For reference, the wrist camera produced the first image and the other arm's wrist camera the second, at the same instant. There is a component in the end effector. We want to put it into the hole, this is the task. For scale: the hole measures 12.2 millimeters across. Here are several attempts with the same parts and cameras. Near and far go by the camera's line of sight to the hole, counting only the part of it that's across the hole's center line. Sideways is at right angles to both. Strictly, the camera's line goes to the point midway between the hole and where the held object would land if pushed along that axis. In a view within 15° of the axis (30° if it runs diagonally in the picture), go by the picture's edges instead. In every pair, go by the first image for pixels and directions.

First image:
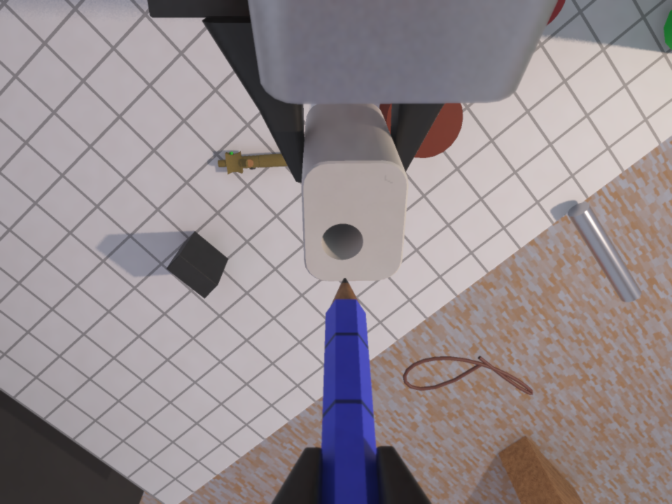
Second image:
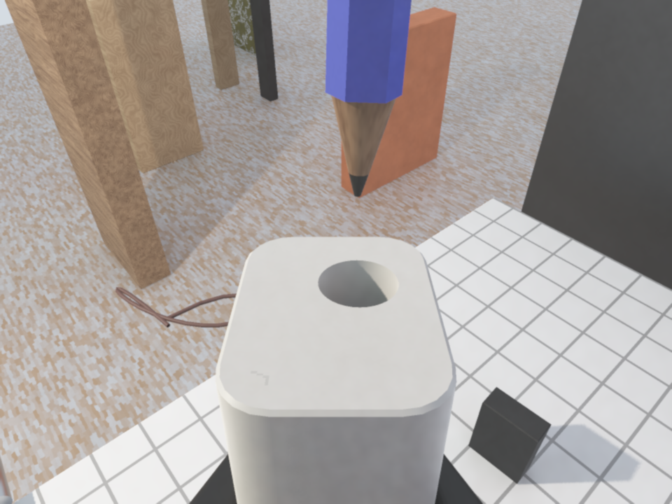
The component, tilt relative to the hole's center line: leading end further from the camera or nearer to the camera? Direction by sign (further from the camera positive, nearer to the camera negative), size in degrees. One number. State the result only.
-1
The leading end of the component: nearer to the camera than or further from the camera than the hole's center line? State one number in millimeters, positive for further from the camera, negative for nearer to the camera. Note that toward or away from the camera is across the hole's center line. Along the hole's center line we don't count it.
5
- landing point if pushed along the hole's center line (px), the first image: (342, 256)

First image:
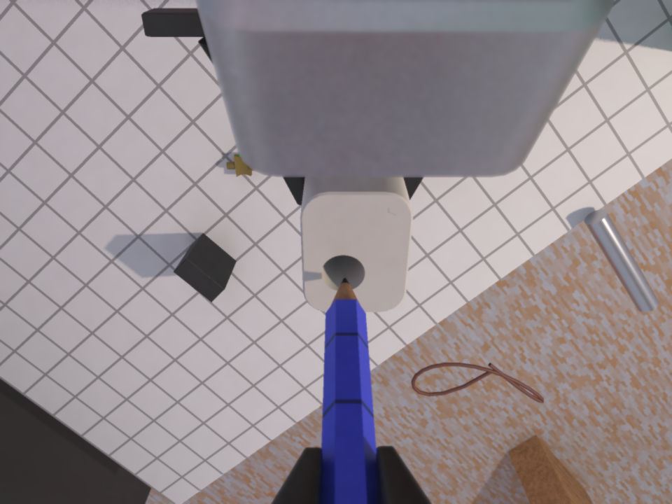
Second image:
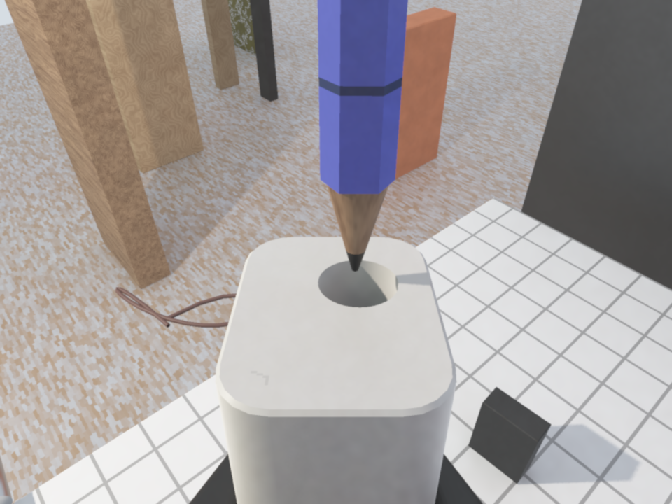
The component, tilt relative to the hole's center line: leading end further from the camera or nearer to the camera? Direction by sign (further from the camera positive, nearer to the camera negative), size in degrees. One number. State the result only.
0
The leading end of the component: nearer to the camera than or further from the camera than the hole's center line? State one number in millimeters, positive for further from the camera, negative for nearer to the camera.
1
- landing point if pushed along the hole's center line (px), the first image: (344, 275)

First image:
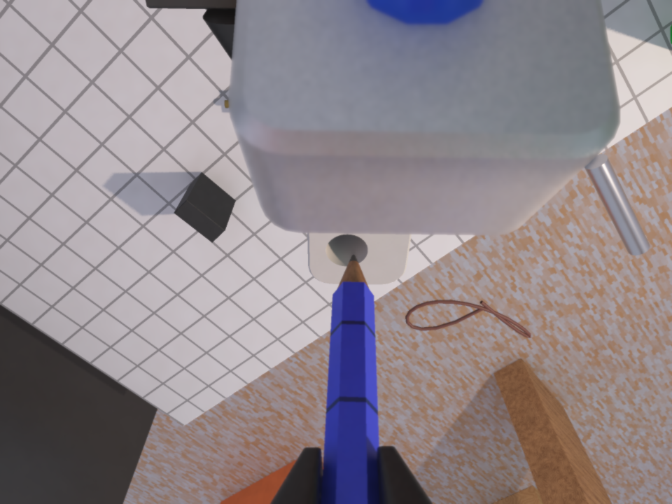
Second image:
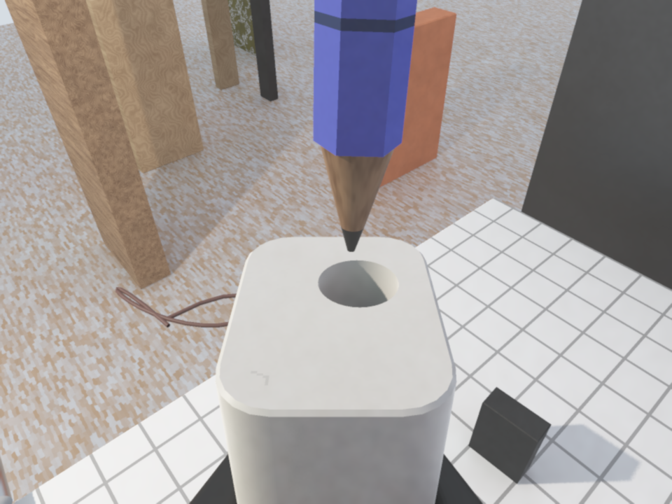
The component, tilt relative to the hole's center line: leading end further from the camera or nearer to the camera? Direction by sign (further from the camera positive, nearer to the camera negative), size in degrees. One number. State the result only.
1
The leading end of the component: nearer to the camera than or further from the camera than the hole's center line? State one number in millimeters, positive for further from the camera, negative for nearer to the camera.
-7
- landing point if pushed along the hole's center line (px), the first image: (352, 232)

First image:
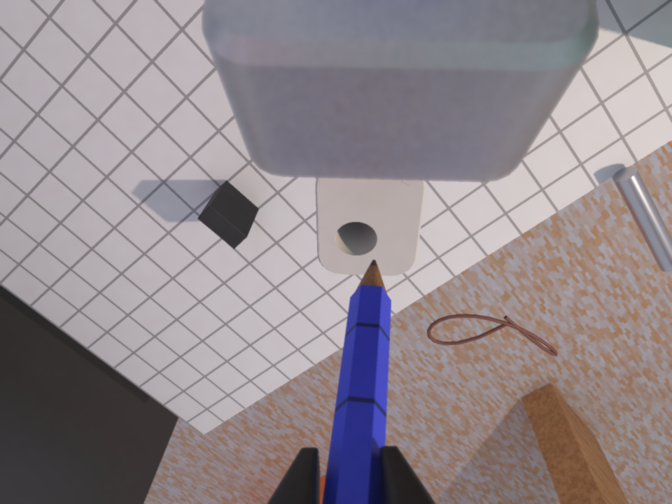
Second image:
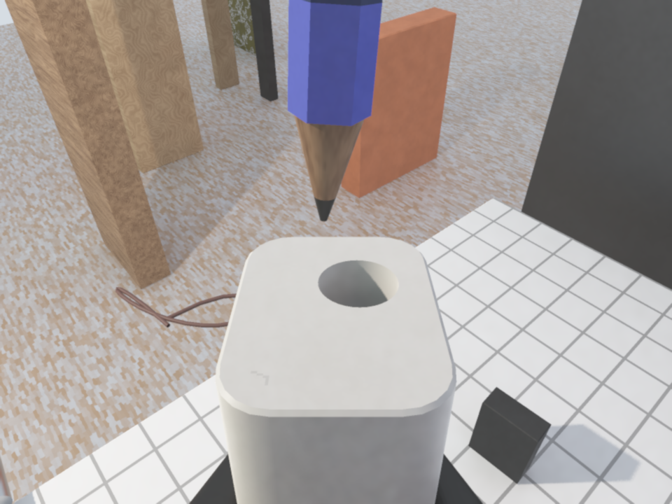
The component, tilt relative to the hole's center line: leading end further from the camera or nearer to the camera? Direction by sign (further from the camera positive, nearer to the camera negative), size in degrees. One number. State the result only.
0
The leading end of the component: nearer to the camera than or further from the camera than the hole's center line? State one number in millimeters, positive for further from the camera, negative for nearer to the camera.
-2
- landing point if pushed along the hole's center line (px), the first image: (373, 235)

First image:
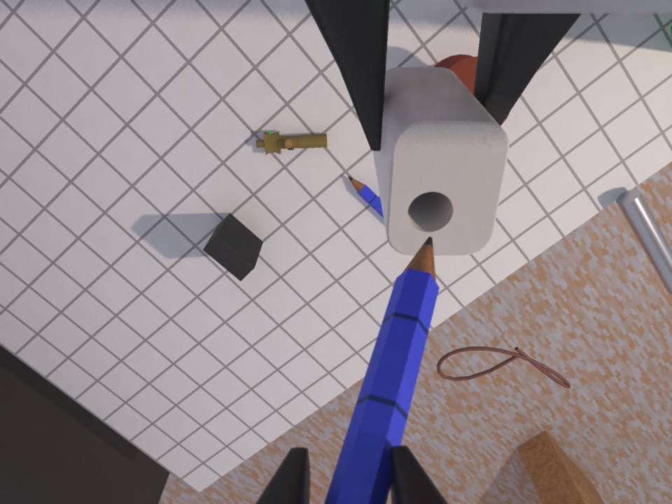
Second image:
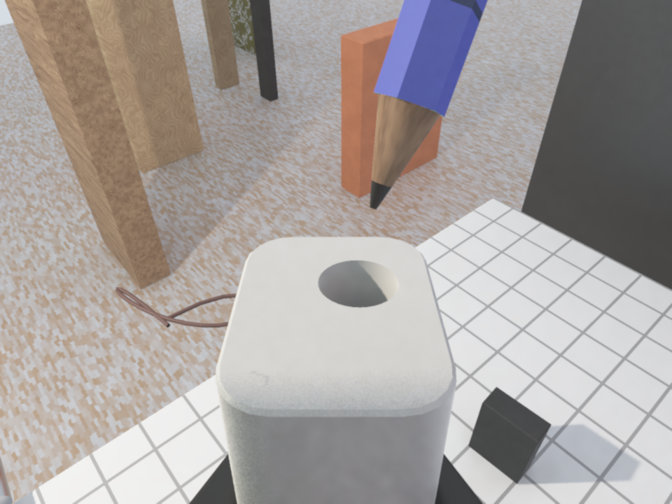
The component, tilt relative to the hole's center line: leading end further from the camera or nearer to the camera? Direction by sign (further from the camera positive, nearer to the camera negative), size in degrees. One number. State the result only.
-10
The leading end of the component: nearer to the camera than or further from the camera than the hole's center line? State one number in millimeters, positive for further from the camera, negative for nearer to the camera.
0
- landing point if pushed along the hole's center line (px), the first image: (423, 215)
